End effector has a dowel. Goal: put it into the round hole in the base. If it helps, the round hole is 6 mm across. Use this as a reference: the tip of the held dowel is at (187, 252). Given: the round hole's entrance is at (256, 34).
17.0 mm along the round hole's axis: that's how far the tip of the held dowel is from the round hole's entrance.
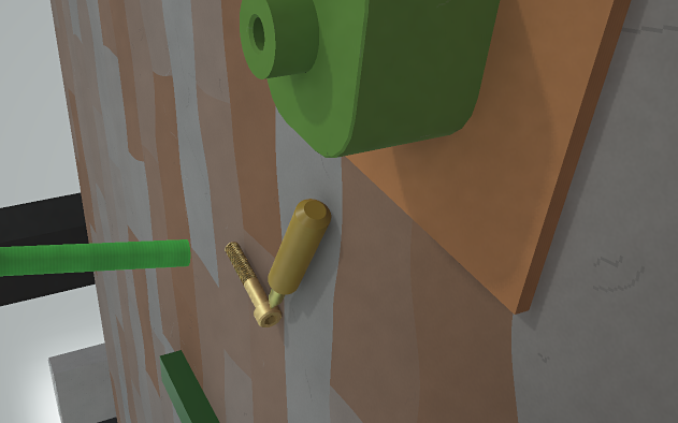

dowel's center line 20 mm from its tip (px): (85, 257)
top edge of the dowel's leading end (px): (187, 239)
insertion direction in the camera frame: [0.92, -0.20, 0.32]
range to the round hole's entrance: 13.6 cm
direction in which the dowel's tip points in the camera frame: [0.95, -0.03, 0.30]
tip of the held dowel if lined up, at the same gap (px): (167, 46)
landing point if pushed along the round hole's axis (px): (265, 234)
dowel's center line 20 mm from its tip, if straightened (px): (87, 275)
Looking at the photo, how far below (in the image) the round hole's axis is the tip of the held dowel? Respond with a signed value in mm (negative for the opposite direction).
+38
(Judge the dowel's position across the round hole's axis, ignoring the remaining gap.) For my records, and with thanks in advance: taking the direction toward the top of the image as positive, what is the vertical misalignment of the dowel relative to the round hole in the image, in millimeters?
-38 mm
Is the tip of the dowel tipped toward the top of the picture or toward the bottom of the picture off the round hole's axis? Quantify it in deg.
down, 9.8°
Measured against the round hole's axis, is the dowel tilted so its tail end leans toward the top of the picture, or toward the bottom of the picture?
up
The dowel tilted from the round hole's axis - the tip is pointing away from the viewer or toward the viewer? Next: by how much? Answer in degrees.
toward, 2.3°
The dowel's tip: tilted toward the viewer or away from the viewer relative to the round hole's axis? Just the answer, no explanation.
toward
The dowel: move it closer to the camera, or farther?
Closer
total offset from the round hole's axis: 41 mm
